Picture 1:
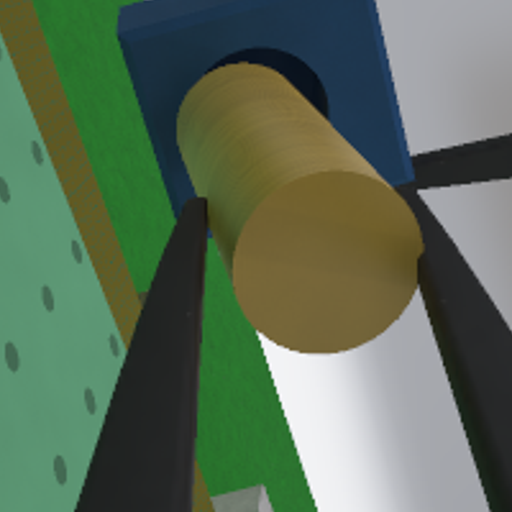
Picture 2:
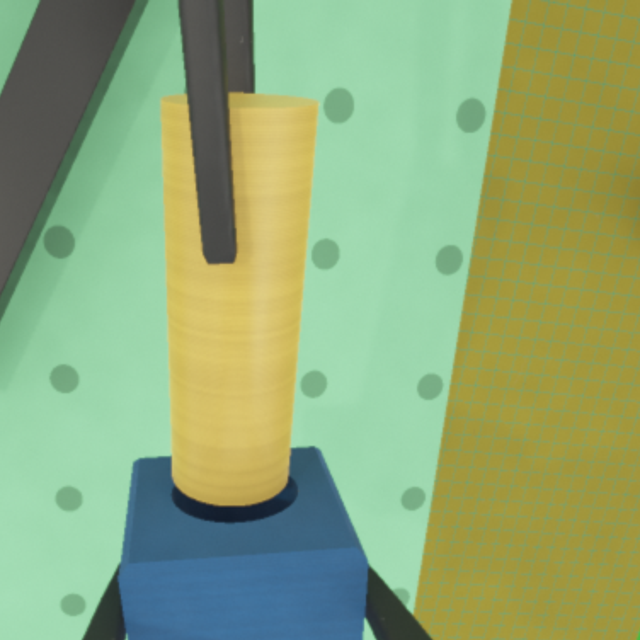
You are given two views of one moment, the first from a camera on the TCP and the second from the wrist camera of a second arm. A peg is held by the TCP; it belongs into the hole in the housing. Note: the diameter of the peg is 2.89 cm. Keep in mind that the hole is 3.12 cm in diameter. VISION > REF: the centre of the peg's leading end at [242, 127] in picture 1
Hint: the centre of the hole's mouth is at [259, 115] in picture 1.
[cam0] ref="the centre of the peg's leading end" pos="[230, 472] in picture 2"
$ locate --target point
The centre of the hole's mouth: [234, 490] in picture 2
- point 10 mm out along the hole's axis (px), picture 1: [264, 130]
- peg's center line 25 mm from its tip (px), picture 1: [262, 159]
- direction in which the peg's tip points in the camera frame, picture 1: [-0.22, -0.25, 0.94]
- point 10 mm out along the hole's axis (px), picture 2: [233, 453]
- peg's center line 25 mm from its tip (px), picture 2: [232, 380]
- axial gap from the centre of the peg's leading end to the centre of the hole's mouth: 2.7 mm
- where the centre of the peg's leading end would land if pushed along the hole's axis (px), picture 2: [230, 482]
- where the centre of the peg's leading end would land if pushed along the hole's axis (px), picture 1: [241, 123]
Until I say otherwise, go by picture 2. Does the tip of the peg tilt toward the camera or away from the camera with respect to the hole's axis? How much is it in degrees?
5 degrees away
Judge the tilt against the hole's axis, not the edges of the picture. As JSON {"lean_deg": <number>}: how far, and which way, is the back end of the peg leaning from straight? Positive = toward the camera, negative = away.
{"lean_deg": 5}
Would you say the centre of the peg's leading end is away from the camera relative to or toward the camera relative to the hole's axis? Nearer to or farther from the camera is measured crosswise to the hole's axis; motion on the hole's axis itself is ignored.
away
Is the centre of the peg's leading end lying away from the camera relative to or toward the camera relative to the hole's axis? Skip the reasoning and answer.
away
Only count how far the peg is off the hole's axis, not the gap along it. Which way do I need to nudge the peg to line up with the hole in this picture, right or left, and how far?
Right, 0.9 mm
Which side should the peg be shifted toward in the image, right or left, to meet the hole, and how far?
Right, 0.9 mm
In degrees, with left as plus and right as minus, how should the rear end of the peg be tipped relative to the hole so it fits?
+4°
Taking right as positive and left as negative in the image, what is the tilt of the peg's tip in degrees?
-4°
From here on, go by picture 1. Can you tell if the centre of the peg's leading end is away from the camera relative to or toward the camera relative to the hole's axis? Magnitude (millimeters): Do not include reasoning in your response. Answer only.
0.7 mm away
